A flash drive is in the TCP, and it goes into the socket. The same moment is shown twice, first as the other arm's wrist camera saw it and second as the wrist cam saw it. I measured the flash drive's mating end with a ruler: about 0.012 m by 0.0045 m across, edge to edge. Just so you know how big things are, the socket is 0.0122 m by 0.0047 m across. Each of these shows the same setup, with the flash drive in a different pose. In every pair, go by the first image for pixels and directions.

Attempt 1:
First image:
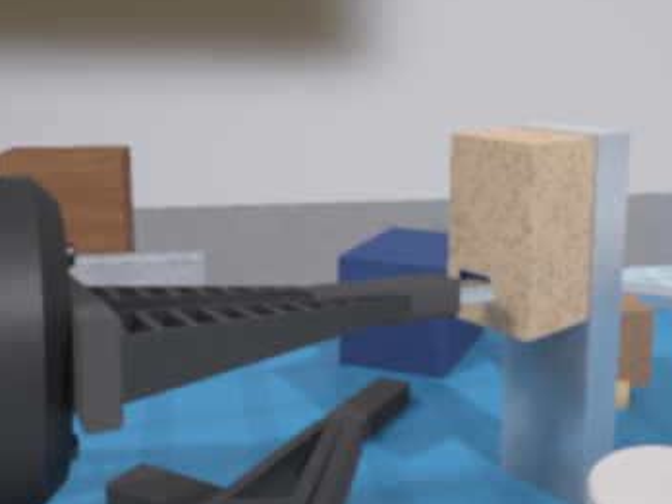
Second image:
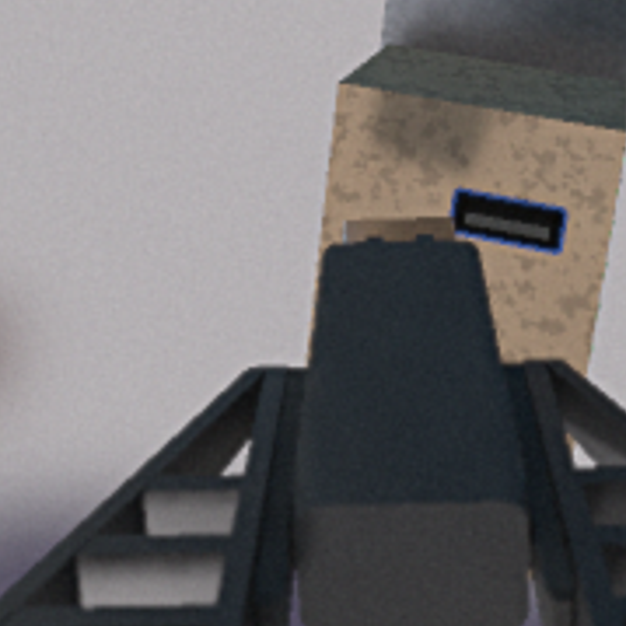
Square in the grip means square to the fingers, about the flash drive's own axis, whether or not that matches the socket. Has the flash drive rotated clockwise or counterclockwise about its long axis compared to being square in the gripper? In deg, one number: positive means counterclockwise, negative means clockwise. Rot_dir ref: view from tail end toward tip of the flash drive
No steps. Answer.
0

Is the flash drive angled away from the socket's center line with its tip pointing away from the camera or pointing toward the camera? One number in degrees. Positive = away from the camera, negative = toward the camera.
-11
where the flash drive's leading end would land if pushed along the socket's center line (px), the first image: [501, 284]

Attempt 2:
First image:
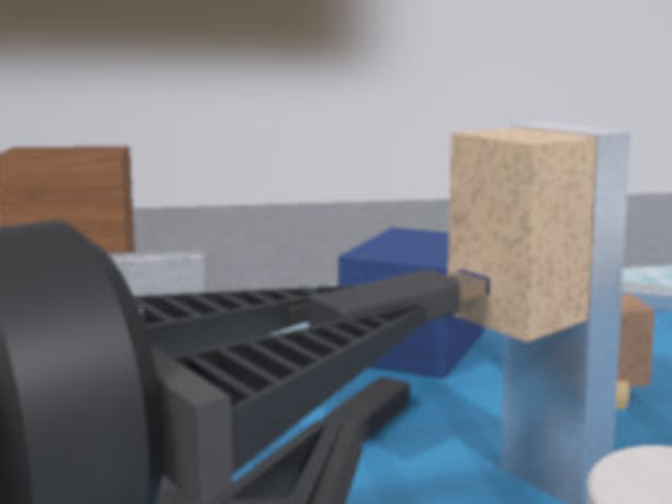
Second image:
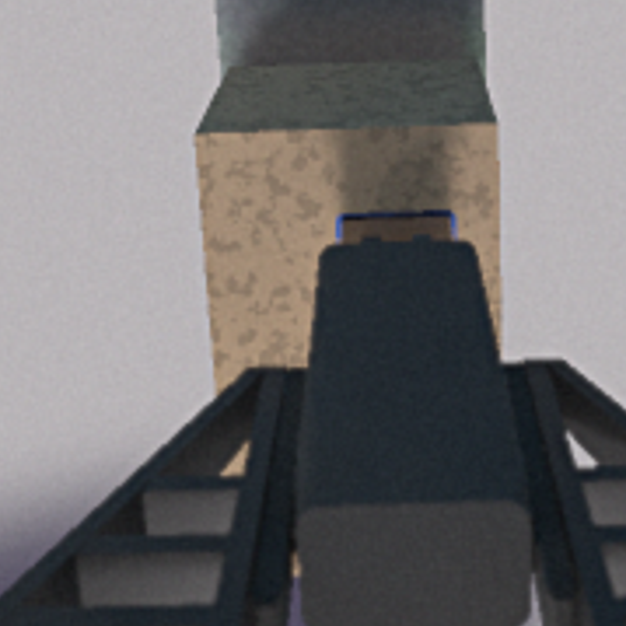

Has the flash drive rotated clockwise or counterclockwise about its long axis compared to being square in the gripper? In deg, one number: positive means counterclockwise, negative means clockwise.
0

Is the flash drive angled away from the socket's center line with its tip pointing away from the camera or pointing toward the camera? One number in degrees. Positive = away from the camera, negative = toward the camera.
-1
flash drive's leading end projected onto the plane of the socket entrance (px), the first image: [474, 282]

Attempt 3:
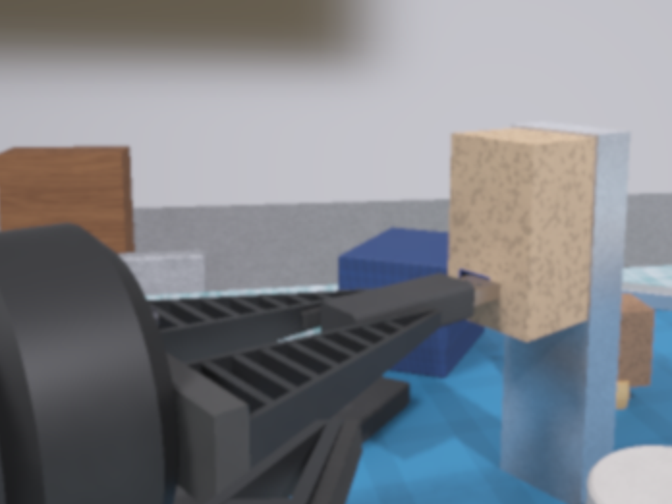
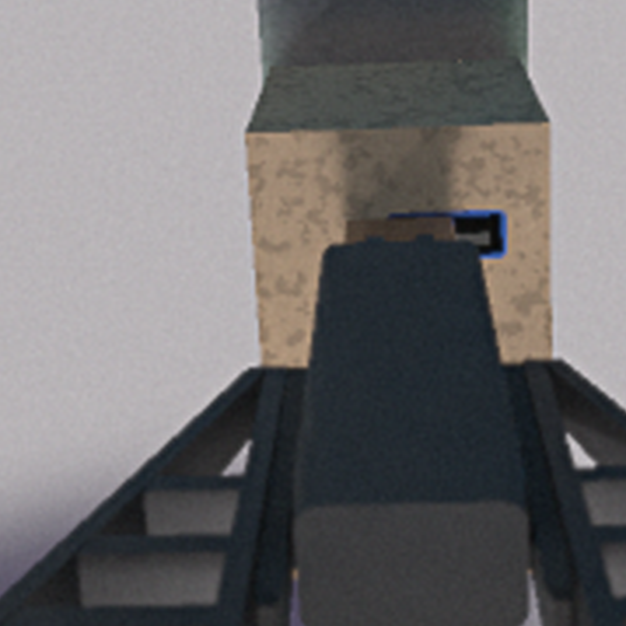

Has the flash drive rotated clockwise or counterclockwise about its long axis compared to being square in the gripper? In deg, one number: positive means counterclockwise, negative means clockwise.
0

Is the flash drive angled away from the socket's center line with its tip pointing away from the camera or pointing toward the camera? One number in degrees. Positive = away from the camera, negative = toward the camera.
0
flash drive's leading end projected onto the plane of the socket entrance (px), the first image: [486, 286]
